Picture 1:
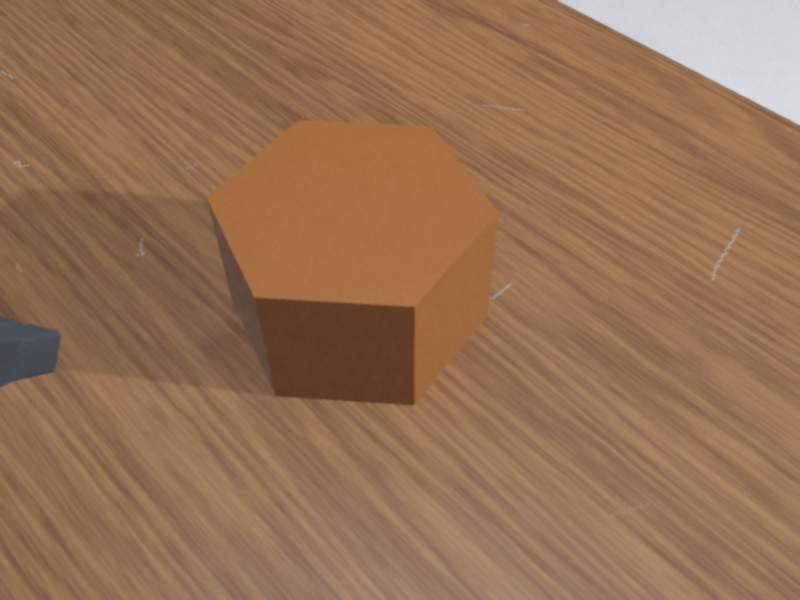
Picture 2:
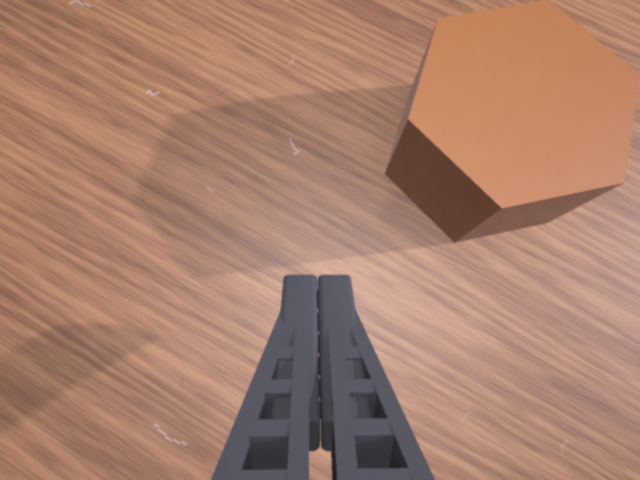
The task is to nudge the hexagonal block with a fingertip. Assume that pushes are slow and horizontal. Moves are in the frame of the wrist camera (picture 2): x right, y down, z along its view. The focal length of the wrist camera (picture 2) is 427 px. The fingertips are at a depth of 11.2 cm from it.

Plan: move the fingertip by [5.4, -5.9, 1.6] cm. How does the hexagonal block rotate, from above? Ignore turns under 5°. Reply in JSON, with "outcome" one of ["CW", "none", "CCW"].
{"outcome": "CW"}
